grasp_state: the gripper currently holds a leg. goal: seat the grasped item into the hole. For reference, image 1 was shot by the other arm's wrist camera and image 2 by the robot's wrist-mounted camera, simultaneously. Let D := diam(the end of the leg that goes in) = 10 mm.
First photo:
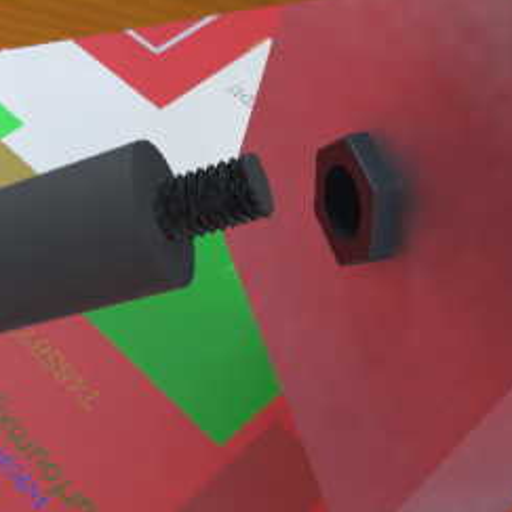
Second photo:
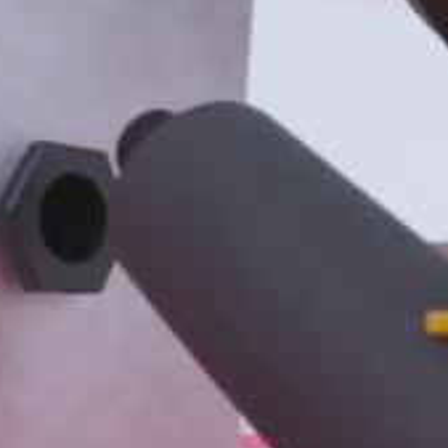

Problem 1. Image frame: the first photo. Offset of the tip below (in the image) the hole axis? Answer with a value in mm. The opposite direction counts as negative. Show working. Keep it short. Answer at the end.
Tip at (262, 183), hole at (341, 202)
Gap along the axis ≈ 14.1 mm
Pushed straight in, it lands at (357, 170)
Its miss has a component of 29.7 px toward the top of the picture
Scale that way ≈ 6.88 px/mm
Offset = 29.7 / 6.88 = 4.3 mm
So: -4.3
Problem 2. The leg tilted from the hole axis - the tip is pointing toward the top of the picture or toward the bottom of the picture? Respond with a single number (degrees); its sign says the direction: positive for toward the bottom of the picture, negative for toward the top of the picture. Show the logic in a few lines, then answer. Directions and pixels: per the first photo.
Tip at (262, 183)
30 mm back along its center line: (73, 239)
If it were straight, that would be at (52, 212)
The difference has a component of 29.4 px toward the bottom of the picture
At about 6.88 px/mm, that's 29.4 / 6.88 = 4.3 mm
Its rear end leans asin(4.3 / 30) = 8° that way, so its tip points toward the top of the picture
So: -8
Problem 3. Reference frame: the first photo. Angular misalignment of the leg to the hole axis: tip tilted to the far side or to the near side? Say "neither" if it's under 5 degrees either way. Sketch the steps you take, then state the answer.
If it were straight, the leg would be seen about 69° from end-on
It's seen about 102° from end-on
Its rear end leans 102 - 69 = 33° to the far side, so its tip points to the near side
So: near side
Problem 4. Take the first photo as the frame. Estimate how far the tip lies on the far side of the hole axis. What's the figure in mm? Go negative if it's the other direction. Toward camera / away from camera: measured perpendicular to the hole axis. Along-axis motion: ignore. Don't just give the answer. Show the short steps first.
The first photo: tip at (262, 183), hole at (341, 202)
The second photo: tip at (151, 146), hole at (74, 218)
Let g be the gap along the axis, d the offset away from the first photo's camera, and s the offset downward in the first photo
s ≈ -4.3 mm
In the first photo it looks 10.1 mm out along the axis: 0.9 g + 0.43 d + 0.01 s = 10.1
In the second photo it looks 9.9 mm out along the axis: 0.62 g - 0.56 d + 0.55 s = 9.9
Solving: g = 14.2 mm, d = -6.2 mm
So: -6.2
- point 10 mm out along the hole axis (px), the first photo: (277, 211)
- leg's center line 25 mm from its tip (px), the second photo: (250, 247)
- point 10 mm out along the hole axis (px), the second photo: (124, 212)
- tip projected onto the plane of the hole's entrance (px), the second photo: (77, 158)
